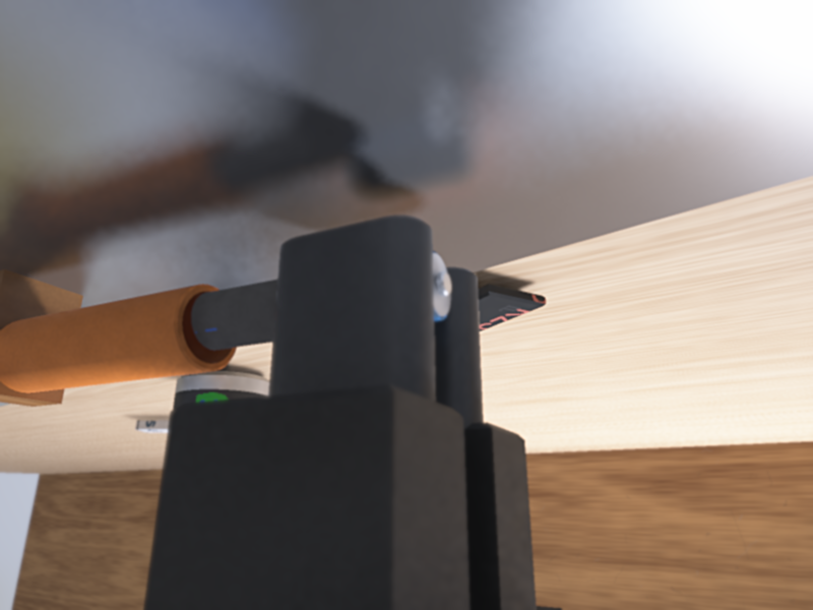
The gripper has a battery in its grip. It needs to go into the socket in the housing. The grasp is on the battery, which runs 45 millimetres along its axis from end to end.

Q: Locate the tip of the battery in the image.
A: x=211, y=321
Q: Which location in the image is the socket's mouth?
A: x=210, y=327
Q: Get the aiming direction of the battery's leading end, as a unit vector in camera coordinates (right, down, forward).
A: [-0.91, 0.13, 0.40]
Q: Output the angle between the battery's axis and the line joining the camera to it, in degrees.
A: 47.2 degrees
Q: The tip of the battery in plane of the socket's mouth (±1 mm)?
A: Yes
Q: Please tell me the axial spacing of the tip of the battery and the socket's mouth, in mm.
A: 0.2 mm
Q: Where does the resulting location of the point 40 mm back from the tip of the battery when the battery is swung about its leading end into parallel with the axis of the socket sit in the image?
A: x=414, y=288
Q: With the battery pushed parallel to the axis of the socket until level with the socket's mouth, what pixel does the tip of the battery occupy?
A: x=211, y=321
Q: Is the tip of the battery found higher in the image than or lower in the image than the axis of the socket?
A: Higher
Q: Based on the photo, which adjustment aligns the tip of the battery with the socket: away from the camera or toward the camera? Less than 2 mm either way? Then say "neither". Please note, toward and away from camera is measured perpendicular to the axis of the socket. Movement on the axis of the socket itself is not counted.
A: neither
